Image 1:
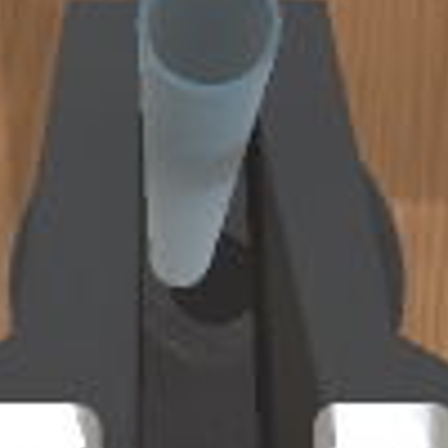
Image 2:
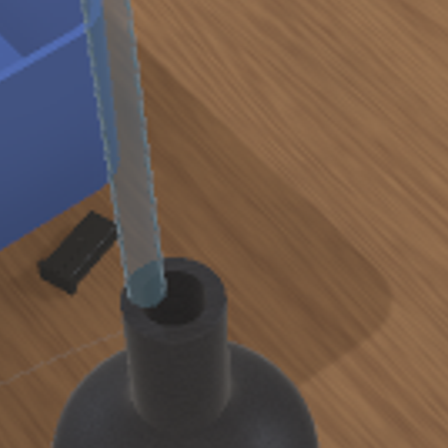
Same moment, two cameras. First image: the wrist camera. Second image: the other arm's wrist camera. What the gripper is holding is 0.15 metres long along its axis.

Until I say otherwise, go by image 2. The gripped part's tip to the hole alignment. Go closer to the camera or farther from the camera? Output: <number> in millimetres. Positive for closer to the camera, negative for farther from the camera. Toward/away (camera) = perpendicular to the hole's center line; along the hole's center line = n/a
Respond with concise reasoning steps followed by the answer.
Tip at (146, 291), hole at (173, 298)
Gap along the axis ≈ 4.5 mm
Pushed straight in, it lands at (148, 306)
Its miss has a component of 5.9 px closer to the camera
Scale that way ≈ 4.53 px/mm
Offset = 5.9 / 4.53 = 1.3 mm
Answer: -1.3
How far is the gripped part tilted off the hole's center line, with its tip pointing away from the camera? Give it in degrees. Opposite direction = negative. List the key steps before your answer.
Tip at (146, 291)
50 mm back along its center line: (117, 85)
If it were straight, that would be at (126, 92)
The difference has a component of 7.6 px farther from the camera
At about 4.98 px/mm, that's 7.6 / 4.98 = 1.5 mm
Its tail end leans asin(1.5 / 50) = 2° that way, so its tip points closer to the camera
Answer: -2
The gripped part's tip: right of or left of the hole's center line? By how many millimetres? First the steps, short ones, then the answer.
Tip at (146, 291), hole at (173, 298)
Gap along the axis ≈ 4.5 mm
Pushed straight in, it lands at (148, 306)
Its miss has a component of 25.9 px left
Scale that way ≈ 5.57 px/mm
Offset = 25.9 / 5.57 = 4.6 mm
Answer: Left, 4.6 mm
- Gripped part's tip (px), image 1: (180, 256)
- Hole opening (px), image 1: (218, 272)
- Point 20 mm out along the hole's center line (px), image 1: (223, 267)
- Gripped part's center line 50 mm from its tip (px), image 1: (185, 215)
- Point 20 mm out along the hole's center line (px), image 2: (167, 228)
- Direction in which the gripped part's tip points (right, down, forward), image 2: [0.04, 0.53, 0.85]
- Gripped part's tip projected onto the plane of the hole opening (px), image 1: (179, 257)
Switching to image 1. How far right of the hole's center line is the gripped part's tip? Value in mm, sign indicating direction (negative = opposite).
-4.5
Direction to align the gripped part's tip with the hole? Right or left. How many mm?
Right, 4.5 mm
